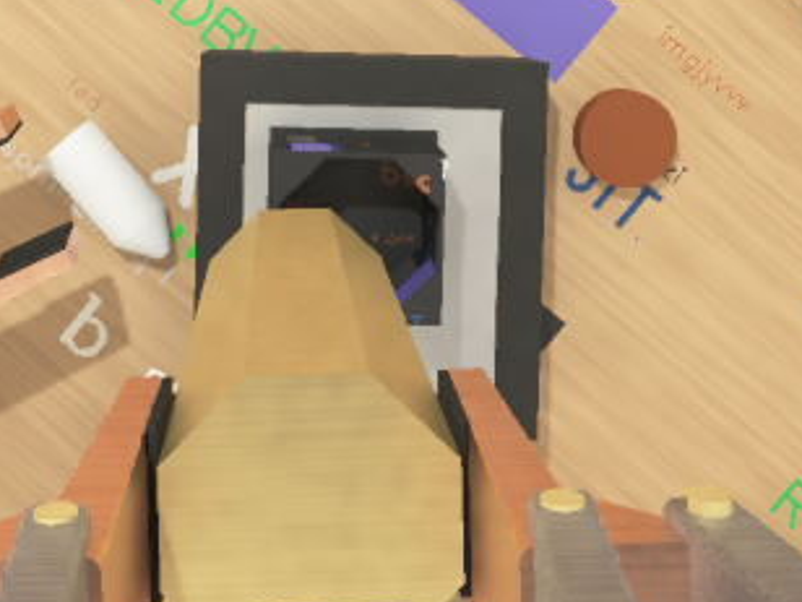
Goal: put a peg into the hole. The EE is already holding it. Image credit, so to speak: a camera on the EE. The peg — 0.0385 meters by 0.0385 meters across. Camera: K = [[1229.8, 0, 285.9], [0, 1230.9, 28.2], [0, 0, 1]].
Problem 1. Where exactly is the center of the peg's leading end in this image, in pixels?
(296, 293)
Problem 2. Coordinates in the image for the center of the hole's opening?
(357, 238)
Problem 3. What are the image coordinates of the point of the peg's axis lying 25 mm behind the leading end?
(297, 323)
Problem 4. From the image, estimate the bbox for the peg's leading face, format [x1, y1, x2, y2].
[210, 208, 381, 379]
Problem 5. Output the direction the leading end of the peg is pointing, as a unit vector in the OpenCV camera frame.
[-0.01, -0.03, 1.00]
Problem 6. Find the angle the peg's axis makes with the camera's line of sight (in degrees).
14°
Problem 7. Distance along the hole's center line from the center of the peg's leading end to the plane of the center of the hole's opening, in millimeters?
Can't tell exactly from nearly end-on: probably 26 to 59 mm. A side view would settle it.
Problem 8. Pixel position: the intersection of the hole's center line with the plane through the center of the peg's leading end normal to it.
(366, 272)
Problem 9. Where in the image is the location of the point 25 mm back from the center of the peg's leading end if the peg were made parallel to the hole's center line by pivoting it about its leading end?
(296, 323)
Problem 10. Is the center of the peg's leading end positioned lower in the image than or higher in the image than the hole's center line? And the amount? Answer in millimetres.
Lower, 4.9 mm
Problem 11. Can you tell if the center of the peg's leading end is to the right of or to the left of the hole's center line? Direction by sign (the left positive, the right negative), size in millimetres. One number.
+16.0
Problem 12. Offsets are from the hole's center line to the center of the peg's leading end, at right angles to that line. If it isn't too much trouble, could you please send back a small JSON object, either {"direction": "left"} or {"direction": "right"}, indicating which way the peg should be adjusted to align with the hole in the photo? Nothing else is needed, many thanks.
{"direction": "right"}
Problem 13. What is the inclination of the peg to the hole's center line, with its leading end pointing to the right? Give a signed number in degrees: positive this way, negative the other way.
-1
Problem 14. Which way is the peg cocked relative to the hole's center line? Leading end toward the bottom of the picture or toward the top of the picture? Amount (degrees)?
0°
